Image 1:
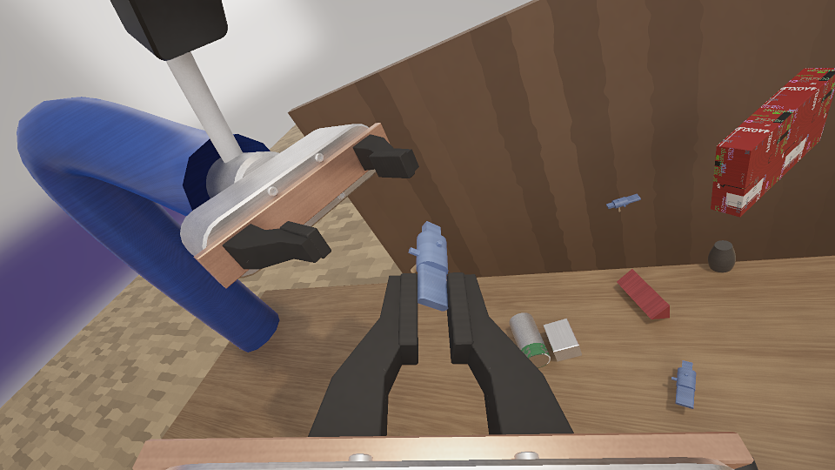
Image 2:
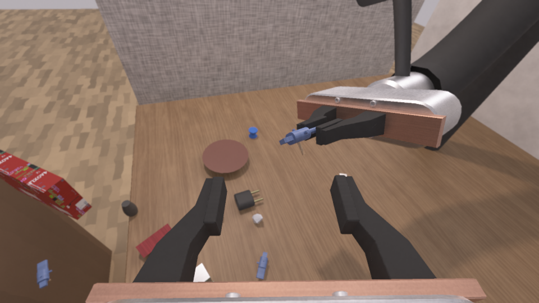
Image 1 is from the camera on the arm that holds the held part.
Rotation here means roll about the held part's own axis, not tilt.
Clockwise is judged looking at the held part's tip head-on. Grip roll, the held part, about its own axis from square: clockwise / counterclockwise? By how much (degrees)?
Counterclockwise, 31°

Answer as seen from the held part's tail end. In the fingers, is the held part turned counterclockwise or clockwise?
Clockwise

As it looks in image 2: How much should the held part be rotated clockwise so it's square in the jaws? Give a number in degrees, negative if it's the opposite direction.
+31

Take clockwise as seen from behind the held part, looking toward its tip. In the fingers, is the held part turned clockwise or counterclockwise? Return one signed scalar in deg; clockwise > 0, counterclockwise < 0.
+31
